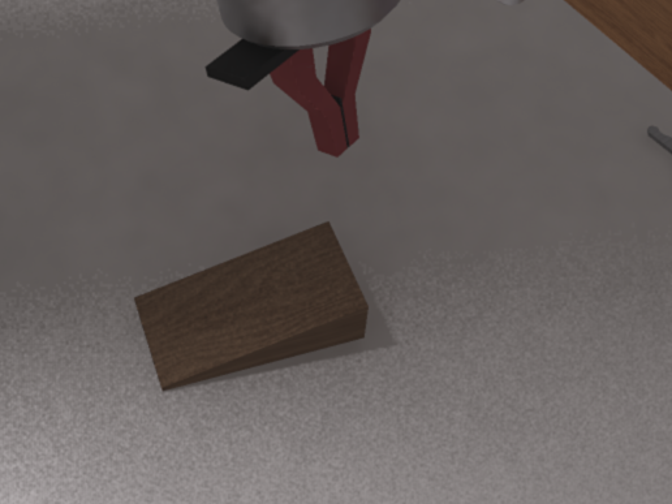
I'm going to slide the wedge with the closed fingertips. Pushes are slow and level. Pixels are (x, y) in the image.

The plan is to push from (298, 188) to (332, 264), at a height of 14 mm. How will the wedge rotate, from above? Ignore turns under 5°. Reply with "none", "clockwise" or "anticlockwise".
clockwise
